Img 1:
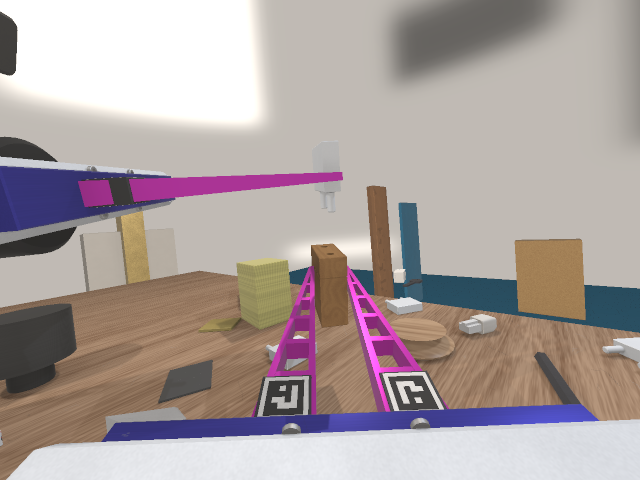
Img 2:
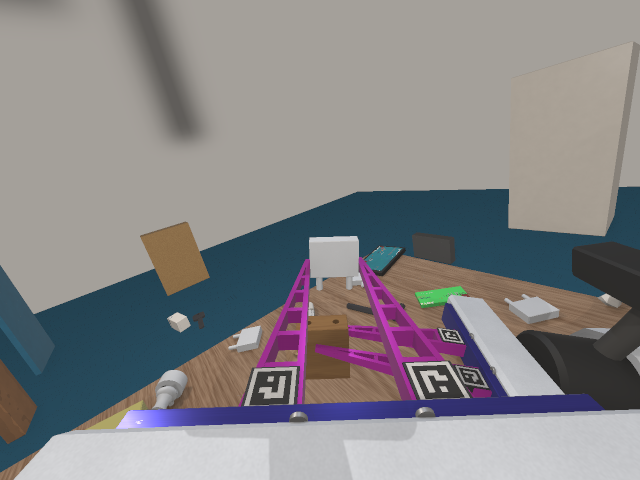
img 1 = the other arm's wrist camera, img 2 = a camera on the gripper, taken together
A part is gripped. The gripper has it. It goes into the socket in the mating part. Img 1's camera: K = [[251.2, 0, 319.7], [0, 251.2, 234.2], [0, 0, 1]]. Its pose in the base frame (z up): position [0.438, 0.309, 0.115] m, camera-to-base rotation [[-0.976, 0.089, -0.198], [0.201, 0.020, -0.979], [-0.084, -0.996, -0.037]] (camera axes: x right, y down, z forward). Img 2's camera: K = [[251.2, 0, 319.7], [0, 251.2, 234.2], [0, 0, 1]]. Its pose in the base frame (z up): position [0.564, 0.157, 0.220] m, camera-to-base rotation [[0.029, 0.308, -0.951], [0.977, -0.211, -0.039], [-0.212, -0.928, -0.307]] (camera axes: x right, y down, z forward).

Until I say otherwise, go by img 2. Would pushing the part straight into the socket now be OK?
No. Swing the part's back end 2° farther from the camera, pivoting on its leading end. Move the part 11 mm left and 1 mm farther from the camera. Then guide it straight in.
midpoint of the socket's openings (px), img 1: (327, 250)
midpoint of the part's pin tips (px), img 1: (327, 210)
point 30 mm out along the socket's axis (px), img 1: (325, 207)
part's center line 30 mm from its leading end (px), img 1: (324, 161)
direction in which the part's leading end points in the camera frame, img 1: [0.07, 0.97, 0.22]
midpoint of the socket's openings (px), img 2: (321, 322)
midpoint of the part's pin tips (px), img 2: (334, 288)
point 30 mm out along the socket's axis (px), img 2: (319, 287)
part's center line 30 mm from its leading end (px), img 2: (333, 251)
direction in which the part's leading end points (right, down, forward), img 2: [0.03, 0.94, 0.33]
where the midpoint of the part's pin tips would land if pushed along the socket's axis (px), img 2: (336, 322)
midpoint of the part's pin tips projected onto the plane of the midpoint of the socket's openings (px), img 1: (329, 254)
